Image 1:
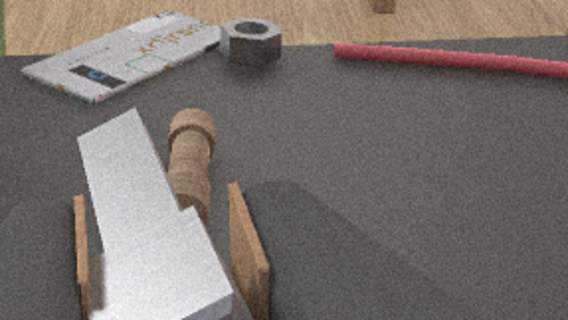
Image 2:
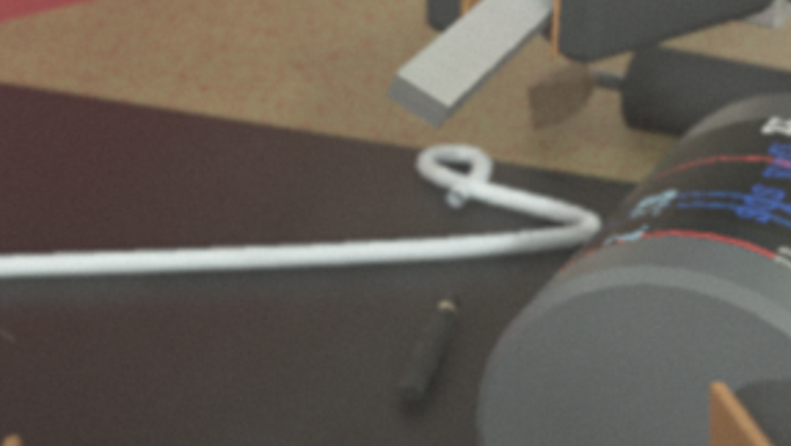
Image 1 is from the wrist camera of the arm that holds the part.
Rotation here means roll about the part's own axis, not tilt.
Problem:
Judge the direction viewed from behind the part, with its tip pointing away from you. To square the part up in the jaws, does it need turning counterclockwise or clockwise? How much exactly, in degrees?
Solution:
clockwise, 23°
